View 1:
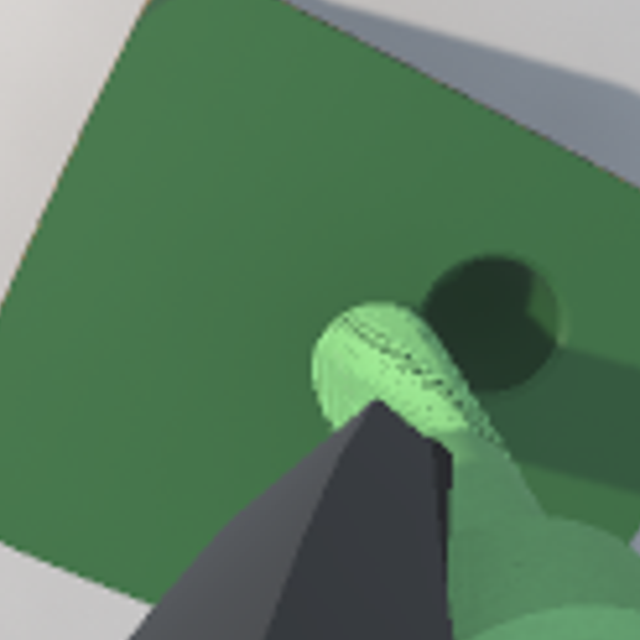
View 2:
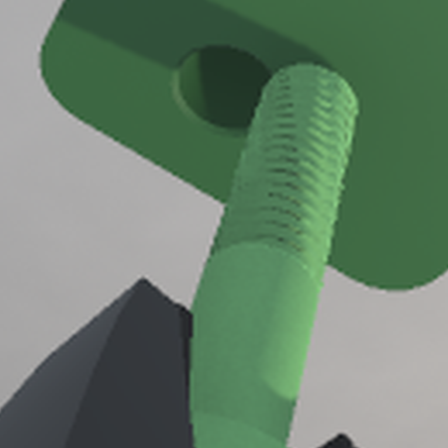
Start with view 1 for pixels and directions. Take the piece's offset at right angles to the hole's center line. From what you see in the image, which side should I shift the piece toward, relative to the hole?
The right

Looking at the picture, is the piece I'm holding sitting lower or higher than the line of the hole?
lower

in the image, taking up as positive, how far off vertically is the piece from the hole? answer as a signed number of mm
-3 mm

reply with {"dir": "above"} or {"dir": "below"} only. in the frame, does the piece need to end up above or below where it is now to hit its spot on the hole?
{"dir": "above"}
